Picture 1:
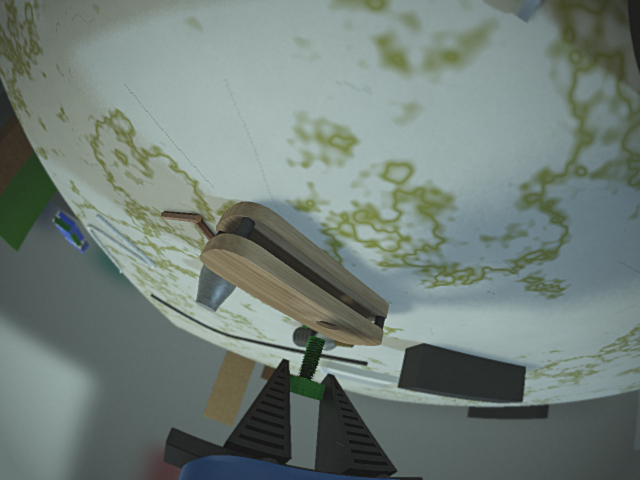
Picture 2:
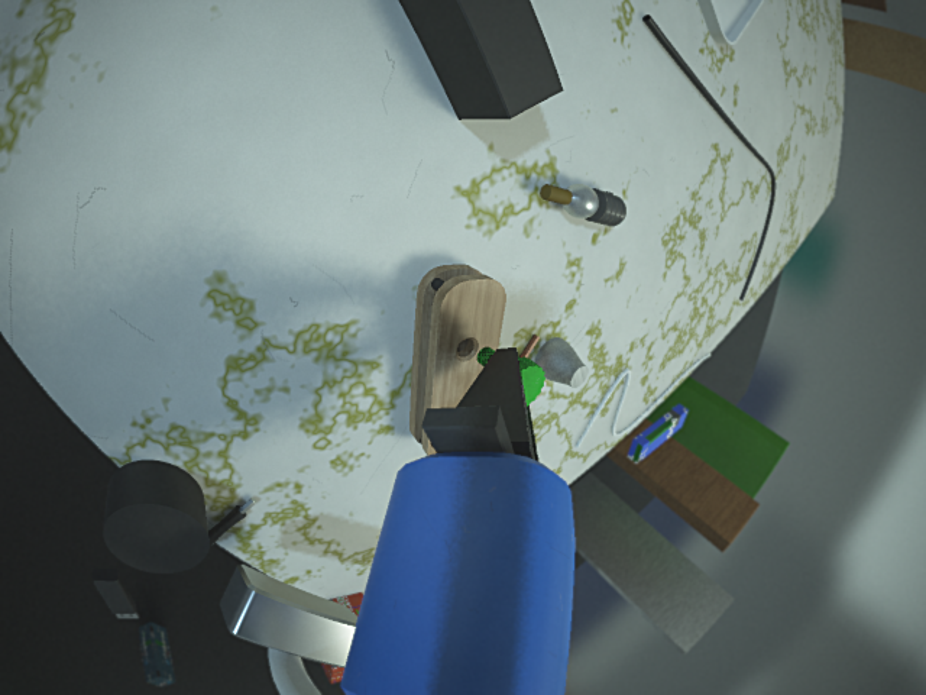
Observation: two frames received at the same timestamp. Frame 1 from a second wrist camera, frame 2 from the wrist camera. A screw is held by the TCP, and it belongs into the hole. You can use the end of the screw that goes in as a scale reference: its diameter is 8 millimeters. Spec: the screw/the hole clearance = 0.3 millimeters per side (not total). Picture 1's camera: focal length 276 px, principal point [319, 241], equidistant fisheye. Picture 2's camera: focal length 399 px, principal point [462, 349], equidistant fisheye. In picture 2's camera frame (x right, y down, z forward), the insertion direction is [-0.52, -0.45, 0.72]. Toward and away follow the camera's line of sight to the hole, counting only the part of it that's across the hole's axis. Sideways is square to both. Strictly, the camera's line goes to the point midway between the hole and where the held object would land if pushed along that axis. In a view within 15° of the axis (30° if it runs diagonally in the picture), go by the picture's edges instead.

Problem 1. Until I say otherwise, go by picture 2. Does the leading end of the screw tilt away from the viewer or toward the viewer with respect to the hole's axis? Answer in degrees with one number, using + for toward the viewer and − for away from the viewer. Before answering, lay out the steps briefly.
If it were straight, the screw would be seen about 47° from end-on
It's seen about 47° from end-on
Its back end leans 47 - 47 = 0°
=> 0
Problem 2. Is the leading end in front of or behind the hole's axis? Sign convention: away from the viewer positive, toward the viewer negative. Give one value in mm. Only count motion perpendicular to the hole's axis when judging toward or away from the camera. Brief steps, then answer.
Picture 2: leading end at [484, 354], hole at [467, 349]
Picture 1: leading end at [317, 338], hole at [327, 325]
Let g be the gap along the axis, d the offset away from picture 2's camera, and s the offset downward in picture 2
s ≈ -2.8 mm
In picture 2 it looks 6.6 mm out along the axis: 0.7 g + 0.71 d + 0.01 s = 6.6
In picture 1 it looks -2.6 mm across the axis (right is positive): -1.0 d - 0.09 s = -2.6
Solving: g = 6.6 mm, d = 2.9 mm
=> 2.9
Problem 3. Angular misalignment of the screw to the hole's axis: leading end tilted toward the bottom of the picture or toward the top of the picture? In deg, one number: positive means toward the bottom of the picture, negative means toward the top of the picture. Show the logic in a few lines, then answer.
Leading end at [484, 354]
20 mm back along its center line: [514, 379]
If it were straight, that would be at [514, 379]
The difference has a component of 0.0 px toward the bottom of the picture
At about 2.69 px/mm, that's 0.0 / 2.69 = 0.0 mm
Its back end leans asin(0.0 / 20) = 0° that way
=> 0
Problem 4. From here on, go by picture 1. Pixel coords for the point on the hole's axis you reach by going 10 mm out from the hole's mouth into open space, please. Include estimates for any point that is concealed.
[321, 346]
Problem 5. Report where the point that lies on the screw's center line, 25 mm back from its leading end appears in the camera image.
[301, 391]
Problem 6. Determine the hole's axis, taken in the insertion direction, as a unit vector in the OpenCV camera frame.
[0.28, -0.82, 0.51]
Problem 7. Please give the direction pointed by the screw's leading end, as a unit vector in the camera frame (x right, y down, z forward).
[0.28, -0.82, 0.51]
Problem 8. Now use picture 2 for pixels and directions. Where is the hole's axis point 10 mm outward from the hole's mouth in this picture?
[480, 361]
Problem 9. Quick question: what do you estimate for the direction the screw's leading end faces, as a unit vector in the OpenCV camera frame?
[-0.52, -0.45, 0.72]
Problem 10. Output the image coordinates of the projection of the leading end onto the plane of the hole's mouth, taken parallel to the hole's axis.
[475, 347]
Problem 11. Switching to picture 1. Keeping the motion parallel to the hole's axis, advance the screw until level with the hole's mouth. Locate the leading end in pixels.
[321, 325]
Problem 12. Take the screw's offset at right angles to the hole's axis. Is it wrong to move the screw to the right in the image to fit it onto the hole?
No
